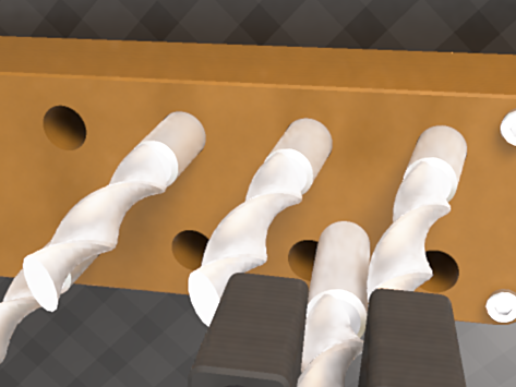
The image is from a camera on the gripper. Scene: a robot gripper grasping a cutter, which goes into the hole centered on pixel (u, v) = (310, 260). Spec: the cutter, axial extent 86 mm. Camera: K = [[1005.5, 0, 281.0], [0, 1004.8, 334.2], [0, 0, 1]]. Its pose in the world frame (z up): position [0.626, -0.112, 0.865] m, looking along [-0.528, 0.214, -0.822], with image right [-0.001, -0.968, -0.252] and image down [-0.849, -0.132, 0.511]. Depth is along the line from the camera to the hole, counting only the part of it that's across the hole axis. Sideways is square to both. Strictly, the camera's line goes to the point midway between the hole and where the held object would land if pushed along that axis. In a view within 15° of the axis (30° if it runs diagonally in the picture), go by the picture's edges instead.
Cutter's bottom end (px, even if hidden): (344, 244)
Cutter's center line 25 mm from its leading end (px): (338, 290)
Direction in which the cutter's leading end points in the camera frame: [0.09, -0.38, 0.92]
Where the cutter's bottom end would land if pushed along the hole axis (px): (362, 205)
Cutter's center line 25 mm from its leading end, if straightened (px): (313, 310)
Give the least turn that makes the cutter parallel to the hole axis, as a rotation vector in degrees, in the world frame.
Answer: [-9, -9, 0]
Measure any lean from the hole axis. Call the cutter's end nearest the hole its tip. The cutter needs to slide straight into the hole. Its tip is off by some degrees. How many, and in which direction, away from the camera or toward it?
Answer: 12 degrees, away from the camera.
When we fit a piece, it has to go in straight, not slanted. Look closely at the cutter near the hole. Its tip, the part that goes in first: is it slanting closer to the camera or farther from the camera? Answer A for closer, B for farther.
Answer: B
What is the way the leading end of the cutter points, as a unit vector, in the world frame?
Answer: [-0.16, 0.16, -0.97]
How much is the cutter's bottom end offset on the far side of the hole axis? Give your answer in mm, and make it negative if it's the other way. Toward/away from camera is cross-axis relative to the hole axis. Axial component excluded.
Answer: -16.8
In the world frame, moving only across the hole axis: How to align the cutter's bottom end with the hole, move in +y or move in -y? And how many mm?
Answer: 10.4 mm +y
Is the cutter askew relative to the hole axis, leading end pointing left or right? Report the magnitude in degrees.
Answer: 5° left
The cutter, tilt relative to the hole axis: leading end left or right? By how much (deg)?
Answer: 5° left
